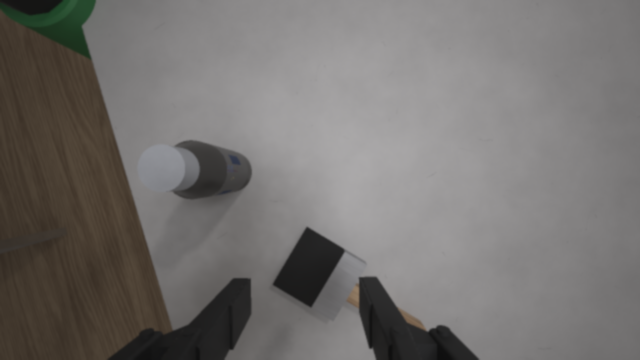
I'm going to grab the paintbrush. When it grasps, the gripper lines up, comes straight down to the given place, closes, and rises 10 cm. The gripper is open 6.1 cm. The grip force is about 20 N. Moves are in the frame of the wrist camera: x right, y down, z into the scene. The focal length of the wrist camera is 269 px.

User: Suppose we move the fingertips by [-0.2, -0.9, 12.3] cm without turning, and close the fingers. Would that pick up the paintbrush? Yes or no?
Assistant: No
